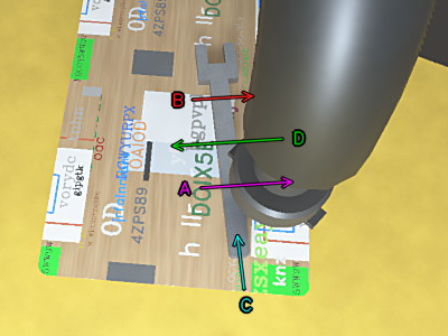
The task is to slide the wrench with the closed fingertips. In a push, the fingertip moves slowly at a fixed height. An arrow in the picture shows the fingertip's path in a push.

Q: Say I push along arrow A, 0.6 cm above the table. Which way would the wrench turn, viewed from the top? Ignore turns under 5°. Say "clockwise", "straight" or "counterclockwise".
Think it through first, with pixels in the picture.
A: The push goes from (201, 187) to (291, 182).
In the picture, it goes mostly right.
The center of mass is at (224, 133).
The push's line passes below the center of mass.
Pushing right, below the center of mass, turns it counterclockwise.
Answer: counterclockwise
